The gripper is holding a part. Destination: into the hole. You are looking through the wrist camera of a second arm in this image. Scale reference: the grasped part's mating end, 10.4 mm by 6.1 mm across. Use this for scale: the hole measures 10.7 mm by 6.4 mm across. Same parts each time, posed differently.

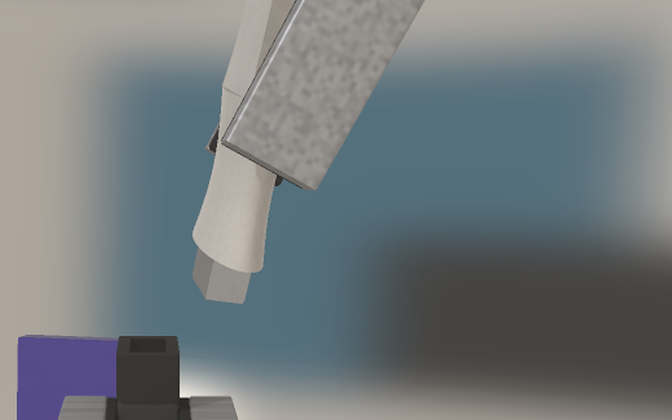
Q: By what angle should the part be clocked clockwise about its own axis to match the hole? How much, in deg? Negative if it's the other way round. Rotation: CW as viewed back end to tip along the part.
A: +9
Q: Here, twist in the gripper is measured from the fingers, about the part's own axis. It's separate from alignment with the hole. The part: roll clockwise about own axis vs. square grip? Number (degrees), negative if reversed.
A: -11
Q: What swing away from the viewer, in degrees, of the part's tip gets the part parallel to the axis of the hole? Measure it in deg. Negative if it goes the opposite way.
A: -8
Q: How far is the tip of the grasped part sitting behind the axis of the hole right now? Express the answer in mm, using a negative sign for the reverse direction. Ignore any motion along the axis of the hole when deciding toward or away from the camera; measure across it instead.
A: -14
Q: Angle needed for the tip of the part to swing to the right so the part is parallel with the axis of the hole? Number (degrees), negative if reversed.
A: +11
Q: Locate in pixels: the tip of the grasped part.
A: [216, 290]
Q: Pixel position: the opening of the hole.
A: [148, 345]

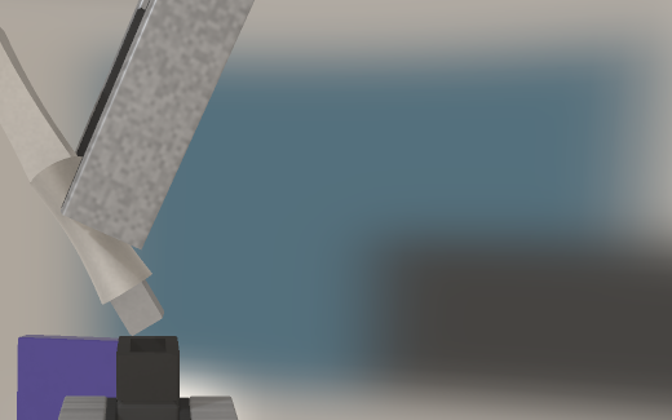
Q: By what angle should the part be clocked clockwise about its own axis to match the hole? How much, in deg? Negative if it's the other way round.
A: -1
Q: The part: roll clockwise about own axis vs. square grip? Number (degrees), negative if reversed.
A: +6
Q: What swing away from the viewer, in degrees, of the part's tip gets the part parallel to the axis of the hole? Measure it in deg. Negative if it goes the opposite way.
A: +7
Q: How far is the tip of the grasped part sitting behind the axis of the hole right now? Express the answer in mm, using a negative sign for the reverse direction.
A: -4
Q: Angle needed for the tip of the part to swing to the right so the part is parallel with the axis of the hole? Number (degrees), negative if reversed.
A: -31
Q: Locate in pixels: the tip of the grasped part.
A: [148, 324]
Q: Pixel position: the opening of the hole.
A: [148, 345]

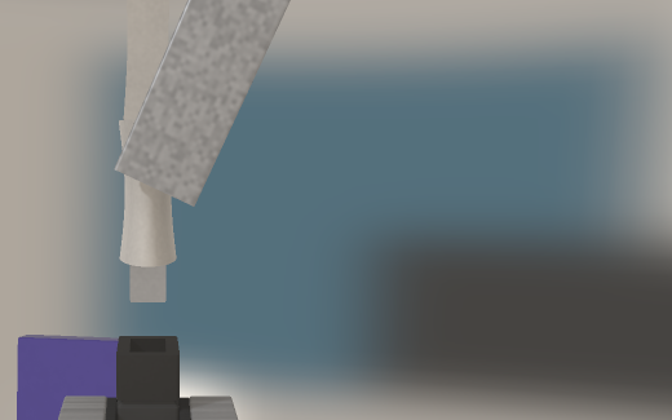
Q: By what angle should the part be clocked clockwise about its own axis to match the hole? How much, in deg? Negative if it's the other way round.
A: 0
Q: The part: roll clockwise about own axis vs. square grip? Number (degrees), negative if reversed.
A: 0
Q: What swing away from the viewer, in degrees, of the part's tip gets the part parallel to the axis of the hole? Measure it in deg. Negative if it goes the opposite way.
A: 0
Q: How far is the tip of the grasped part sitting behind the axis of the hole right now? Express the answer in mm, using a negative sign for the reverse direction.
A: 0
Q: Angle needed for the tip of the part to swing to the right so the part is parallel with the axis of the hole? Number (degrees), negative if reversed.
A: 0
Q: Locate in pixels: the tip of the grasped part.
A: [148, 297]
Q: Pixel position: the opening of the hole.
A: [148, 345]

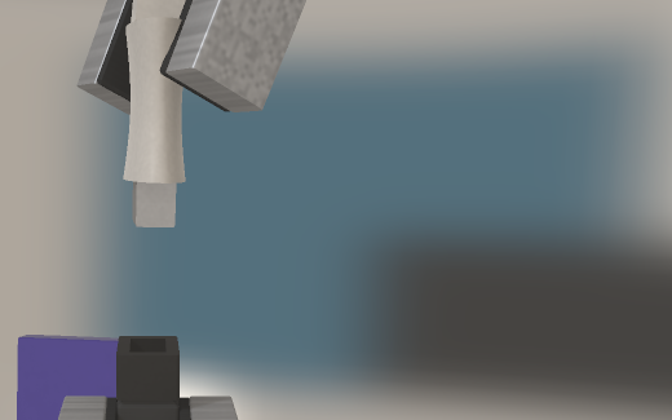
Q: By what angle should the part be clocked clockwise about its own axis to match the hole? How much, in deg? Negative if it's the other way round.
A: +4
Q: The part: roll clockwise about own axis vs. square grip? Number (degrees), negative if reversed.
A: +25
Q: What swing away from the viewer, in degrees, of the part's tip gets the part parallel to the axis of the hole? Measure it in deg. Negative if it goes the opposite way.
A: 0
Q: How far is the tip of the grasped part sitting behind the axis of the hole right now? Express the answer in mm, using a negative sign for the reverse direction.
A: -8
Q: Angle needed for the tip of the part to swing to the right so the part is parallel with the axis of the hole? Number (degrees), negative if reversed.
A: +1
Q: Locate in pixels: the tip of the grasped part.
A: [152, 224]
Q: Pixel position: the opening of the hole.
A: [148, 345]

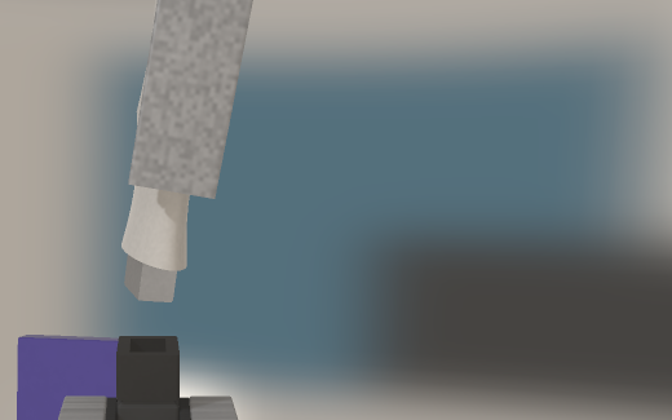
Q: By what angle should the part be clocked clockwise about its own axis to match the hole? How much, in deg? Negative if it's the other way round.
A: +15
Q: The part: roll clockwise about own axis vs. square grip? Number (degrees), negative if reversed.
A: -15
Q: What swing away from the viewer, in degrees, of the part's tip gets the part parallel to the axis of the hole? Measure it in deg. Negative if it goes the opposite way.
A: -4
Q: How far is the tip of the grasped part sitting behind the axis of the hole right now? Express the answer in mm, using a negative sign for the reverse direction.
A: 0
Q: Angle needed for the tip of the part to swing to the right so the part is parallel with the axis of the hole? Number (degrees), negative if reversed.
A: +7
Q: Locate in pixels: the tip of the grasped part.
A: [147, 293]
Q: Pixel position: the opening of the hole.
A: [148, 345]

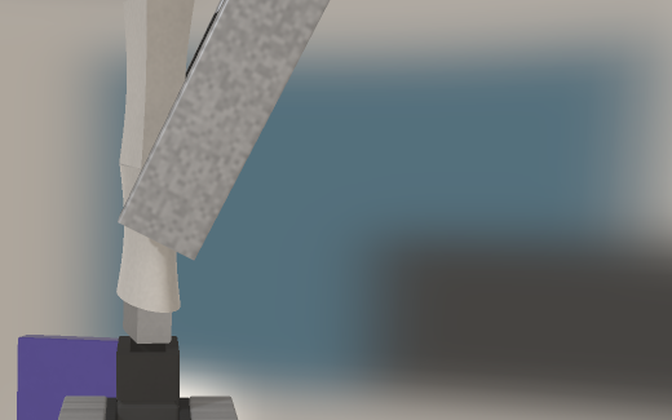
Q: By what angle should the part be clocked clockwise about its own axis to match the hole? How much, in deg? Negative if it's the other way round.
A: +15
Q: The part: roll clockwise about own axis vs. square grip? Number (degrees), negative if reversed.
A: -15
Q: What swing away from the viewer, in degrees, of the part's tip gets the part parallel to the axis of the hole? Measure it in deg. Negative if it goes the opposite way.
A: -2
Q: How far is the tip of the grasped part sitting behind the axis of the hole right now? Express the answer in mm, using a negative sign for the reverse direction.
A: +1
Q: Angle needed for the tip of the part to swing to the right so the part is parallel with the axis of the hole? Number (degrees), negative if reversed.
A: +2
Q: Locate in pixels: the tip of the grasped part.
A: [146, 336]
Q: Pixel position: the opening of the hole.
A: [148, 345]

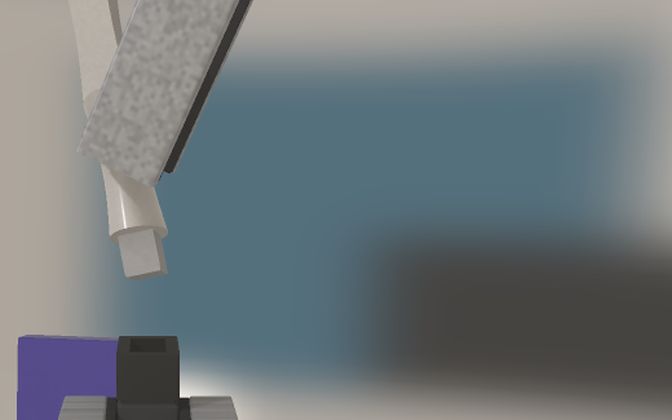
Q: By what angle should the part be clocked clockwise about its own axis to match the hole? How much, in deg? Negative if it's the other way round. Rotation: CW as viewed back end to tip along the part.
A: -7
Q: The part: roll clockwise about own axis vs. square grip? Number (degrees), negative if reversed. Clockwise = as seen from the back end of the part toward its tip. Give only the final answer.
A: -2
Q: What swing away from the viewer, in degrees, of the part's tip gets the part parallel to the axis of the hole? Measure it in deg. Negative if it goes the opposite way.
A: +14
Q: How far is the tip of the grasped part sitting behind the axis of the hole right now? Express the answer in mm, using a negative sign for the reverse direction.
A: 0
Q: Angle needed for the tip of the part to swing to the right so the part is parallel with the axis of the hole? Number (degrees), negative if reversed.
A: -11
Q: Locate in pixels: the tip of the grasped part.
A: [147, 275]
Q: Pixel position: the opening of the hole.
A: [148, 345]
